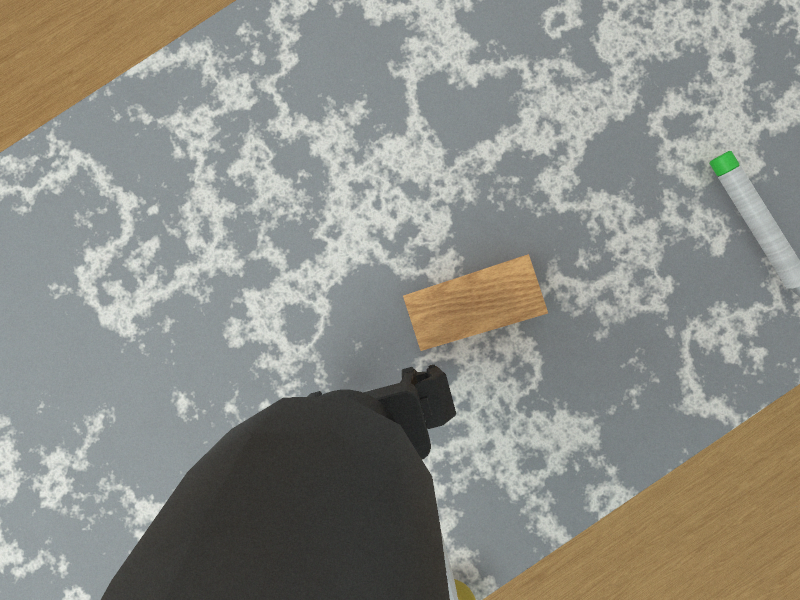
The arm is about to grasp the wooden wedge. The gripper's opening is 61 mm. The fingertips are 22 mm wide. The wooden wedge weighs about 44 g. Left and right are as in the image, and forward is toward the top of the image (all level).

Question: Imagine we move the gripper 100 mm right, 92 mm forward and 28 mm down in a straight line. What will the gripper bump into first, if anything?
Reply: The wooden wedge
